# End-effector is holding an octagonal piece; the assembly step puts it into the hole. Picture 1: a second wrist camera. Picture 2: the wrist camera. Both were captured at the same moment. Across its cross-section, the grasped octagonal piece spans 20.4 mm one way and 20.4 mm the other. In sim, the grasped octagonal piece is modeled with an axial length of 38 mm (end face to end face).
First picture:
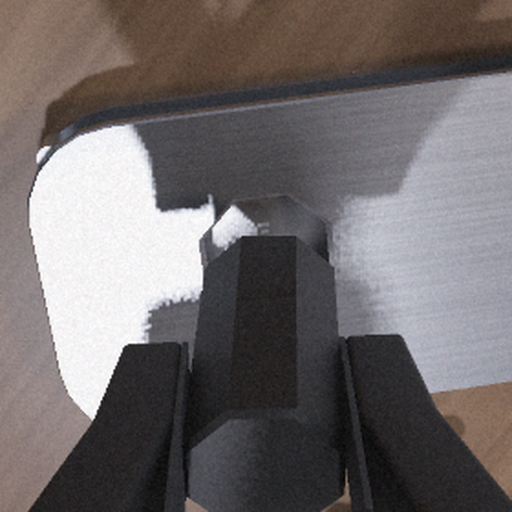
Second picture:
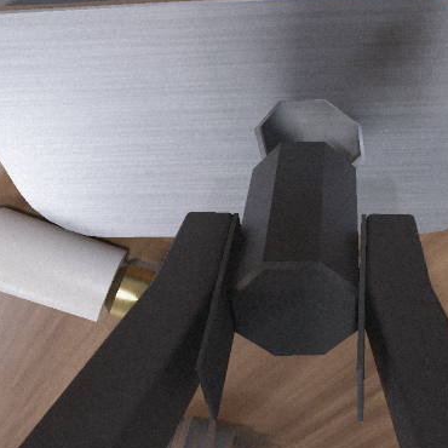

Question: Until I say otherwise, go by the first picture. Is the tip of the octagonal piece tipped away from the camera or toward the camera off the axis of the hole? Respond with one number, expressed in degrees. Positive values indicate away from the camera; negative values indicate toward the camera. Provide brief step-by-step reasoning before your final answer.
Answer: Tip at (270, 286)
30 mm back along its center line: (265, 428)
If it were straight, that would be at (288, 403)
The difference has a component of 23.6 px away from the camera
At about 6.45 px/mm, that's 23.6 / 6.45 = 3.7 mm
Its tail end leans asin(3.7 / 30) = 7° that way, so its tip points toward the camera
=> -7
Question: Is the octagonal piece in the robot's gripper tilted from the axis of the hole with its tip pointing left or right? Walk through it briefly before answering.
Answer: Tip at (270, 286)
30 mm back along its center line: (265, 428)
If it were straight, that would be at (288, 403)
The difference has a component of 26.6 px left
At about 7.66 px/mm, that's 26.6 / 7.66 = 3.5 mm
Its tail end leans asin(3.5 / 30) = 7° that way, so its tip points right
=> Right
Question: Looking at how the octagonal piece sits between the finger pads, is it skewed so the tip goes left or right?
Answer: Right
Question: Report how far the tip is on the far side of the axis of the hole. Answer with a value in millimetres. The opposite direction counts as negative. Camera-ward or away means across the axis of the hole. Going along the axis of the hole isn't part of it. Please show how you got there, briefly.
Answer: The first picture: tip at (270, 286), hole at (268, 256)
The second picture: tip at (305, 184), hole at (310, 145)
Let g be the gap along the axis, d the offset away from the first picture's camera, and s the offset to the right in the first picture
s ≈ -0.4 mm
In the first picture it looks 4.7 mm out along the axis: 0.48 g + 0.88 d = 4.7
In the second picture it looks 7.8 mm out along the axis: 0.62 g - 0.74 d + 0.27 s = 7.8
Solving: g = 11.6 mm, d = -1.0 mm
=> -1.0
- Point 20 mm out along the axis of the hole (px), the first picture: (278, 319)
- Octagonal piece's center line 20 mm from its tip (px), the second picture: (300, 245)
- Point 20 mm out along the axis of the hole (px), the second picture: (296, 208)
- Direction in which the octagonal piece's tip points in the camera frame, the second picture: [-0.03, -0.61, 0.79]
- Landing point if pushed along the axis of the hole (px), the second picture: (313, 149)
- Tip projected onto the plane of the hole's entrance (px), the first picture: (264, 251)
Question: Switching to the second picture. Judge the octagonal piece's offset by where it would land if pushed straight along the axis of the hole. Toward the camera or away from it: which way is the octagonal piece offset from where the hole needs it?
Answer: Away
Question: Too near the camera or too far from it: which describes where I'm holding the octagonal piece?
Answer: Too far from it.
